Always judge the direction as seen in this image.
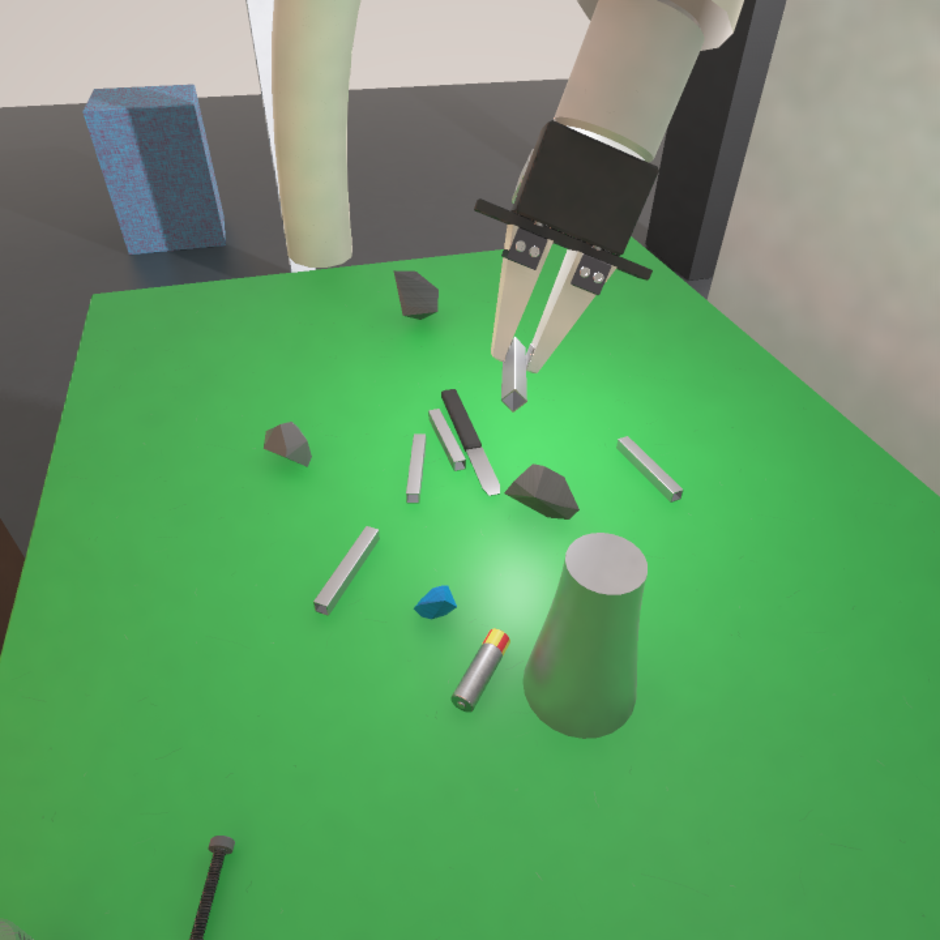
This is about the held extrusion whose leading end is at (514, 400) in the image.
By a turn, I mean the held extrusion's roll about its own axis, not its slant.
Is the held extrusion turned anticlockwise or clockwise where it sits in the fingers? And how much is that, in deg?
26° clockwise
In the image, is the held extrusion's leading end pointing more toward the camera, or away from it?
toward
